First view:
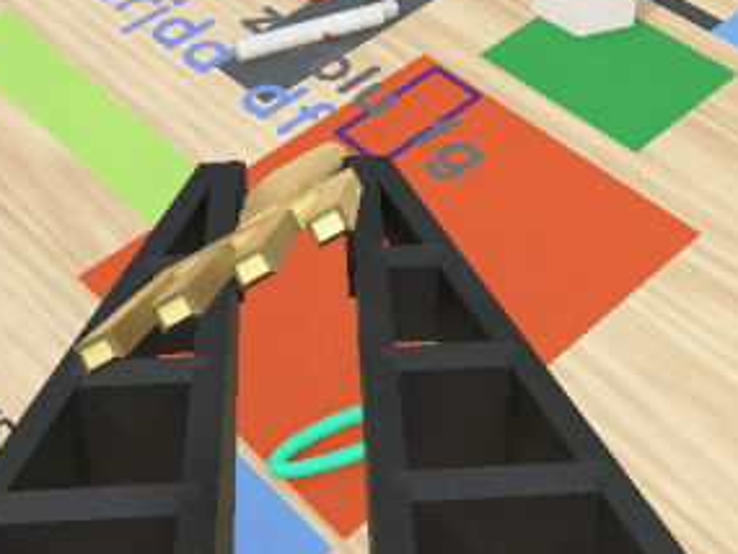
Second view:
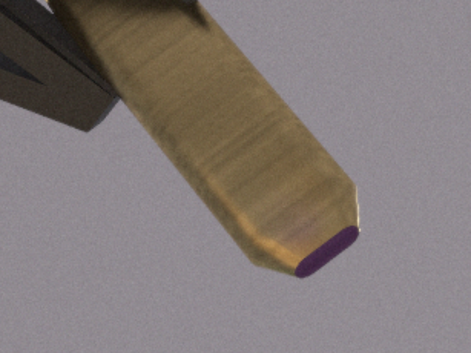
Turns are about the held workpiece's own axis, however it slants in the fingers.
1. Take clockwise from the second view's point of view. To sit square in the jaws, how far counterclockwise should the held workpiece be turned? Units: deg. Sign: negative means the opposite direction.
26.3
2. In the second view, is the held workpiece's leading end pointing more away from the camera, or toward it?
Toward
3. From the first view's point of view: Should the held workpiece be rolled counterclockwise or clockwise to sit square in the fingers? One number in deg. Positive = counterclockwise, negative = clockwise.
-26.3
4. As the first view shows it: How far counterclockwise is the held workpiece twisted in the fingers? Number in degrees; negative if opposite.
26.3
